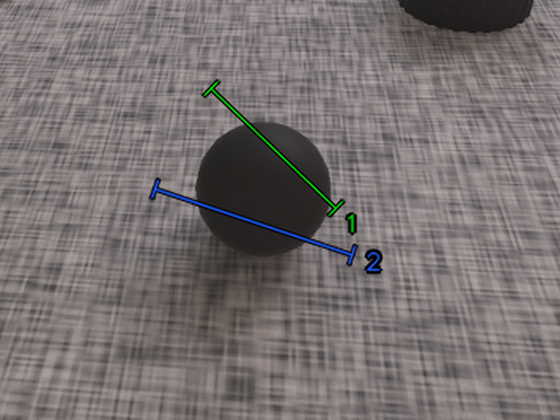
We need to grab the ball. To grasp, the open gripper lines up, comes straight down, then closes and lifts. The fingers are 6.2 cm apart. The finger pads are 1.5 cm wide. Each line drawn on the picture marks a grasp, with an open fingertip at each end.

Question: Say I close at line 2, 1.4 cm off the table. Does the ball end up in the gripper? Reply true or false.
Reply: true
